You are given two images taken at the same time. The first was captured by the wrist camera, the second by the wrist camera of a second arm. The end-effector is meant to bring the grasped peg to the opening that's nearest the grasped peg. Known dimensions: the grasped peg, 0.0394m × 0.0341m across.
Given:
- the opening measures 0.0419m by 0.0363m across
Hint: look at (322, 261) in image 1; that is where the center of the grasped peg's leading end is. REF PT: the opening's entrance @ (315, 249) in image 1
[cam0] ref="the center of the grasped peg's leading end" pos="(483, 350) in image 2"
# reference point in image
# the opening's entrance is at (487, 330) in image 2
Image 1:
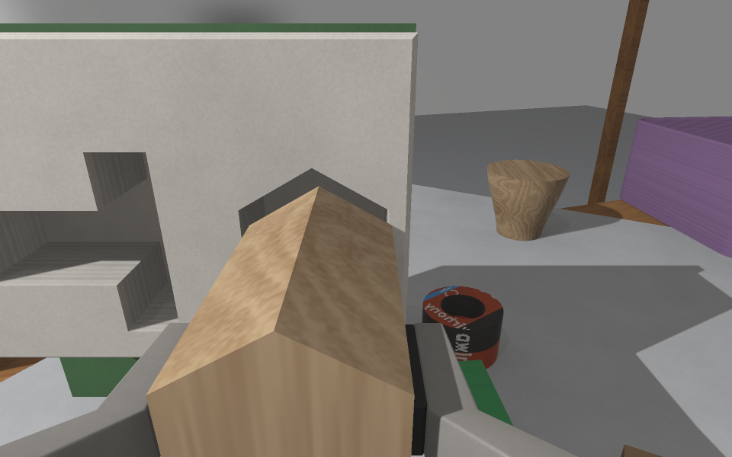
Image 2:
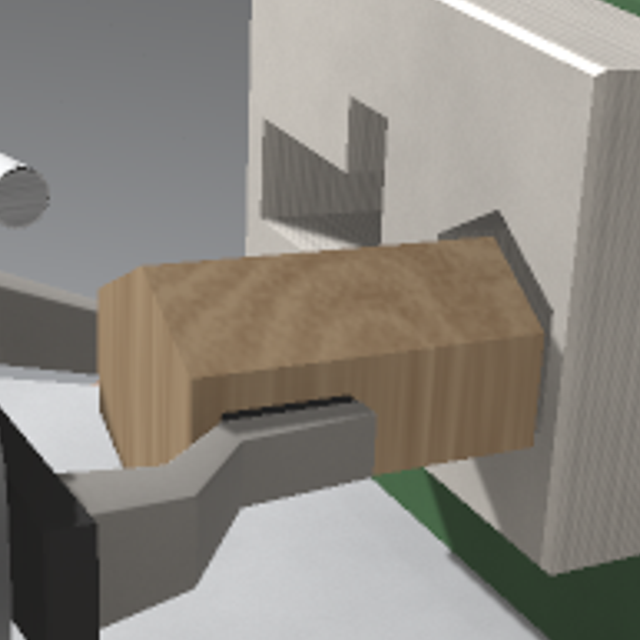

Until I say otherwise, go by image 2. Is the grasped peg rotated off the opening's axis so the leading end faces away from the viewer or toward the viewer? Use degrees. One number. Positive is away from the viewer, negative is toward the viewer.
0.0
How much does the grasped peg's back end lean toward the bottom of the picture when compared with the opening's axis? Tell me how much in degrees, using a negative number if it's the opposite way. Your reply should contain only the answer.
0.0
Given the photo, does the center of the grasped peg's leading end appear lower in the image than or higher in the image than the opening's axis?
Lower
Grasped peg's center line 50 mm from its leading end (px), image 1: (292, 417)
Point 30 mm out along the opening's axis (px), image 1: (299, 318)
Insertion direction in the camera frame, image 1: [0.00, -0.40, 0.92]
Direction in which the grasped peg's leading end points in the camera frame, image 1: [0.00, -0.40, 0.92]
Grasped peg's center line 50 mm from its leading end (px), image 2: (183, 390)
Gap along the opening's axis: 2 mm
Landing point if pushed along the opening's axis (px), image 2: (491, 349)
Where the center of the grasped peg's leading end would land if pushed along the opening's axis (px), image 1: (322, 259)
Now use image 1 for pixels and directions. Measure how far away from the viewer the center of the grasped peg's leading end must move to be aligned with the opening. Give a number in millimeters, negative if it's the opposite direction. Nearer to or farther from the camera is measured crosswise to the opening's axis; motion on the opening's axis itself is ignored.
-2
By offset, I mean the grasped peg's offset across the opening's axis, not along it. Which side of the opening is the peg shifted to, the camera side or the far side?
The far side, 2 mm.
